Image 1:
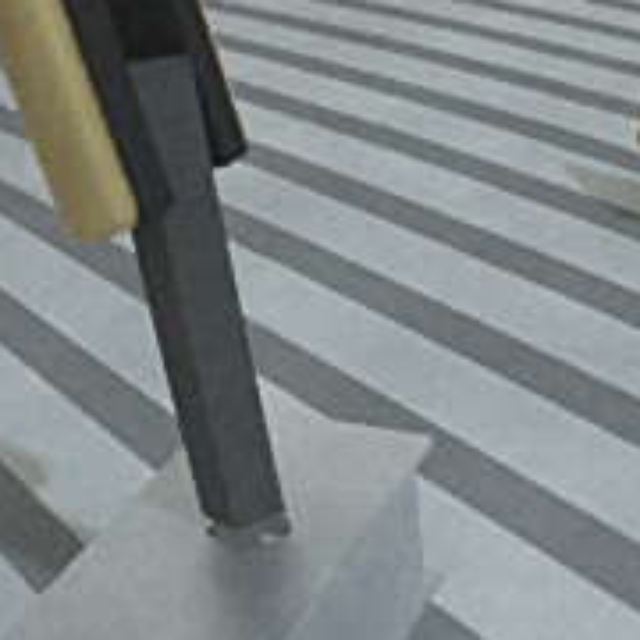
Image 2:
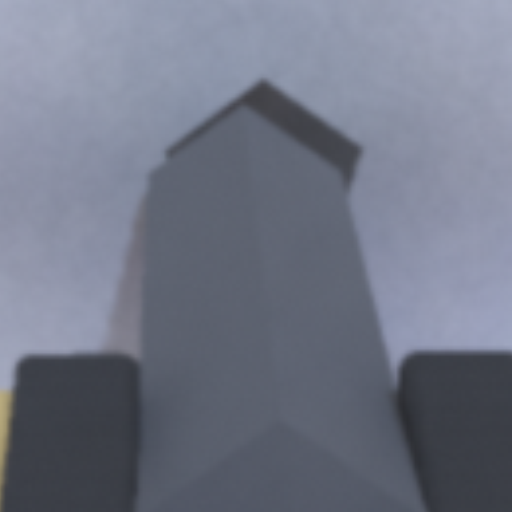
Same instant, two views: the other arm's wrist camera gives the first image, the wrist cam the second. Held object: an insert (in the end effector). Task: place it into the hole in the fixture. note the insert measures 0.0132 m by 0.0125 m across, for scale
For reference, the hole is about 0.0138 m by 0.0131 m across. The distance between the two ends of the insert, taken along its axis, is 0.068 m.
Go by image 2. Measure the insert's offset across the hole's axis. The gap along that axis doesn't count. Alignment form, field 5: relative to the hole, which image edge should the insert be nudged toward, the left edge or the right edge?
Right edge
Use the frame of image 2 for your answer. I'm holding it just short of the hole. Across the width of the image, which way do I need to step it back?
To the right.
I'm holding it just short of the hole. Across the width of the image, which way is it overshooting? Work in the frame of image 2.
To the left.
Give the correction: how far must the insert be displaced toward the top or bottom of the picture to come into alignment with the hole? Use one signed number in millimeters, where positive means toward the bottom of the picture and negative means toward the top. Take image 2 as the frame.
-1 mm
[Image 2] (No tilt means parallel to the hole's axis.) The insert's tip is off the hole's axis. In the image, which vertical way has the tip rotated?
Up
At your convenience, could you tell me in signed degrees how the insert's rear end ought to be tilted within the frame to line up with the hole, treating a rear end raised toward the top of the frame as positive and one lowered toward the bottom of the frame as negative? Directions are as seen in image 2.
+3.4°
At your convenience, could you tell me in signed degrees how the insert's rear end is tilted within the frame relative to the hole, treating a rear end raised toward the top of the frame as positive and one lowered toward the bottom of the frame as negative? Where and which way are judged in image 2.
-3.4°
